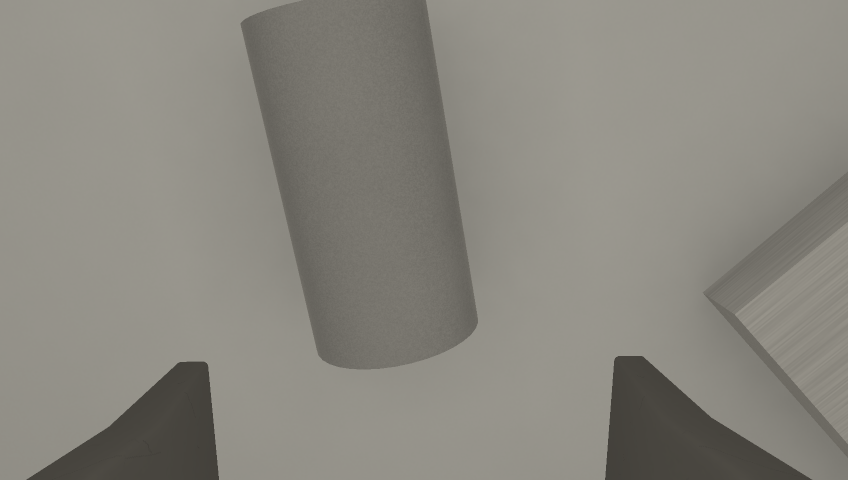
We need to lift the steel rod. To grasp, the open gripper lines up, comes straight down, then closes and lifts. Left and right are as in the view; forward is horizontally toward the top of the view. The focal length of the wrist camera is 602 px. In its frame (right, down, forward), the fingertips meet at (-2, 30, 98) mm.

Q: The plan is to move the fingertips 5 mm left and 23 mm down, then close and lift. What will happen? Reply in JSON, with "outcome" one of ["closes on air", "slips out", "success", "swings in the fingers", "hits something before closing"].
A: {"outcome": "closes on air"}

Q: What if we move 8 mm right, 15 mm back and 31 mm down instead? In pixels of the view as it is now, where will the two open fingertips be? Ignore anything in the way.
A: (299, 412) and (592, 407)

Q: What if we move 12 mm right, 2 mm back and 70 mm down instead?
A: (339, 296) and (570, 294)

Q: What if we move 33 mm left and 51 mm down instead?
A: (143, 317) and (407, 314)
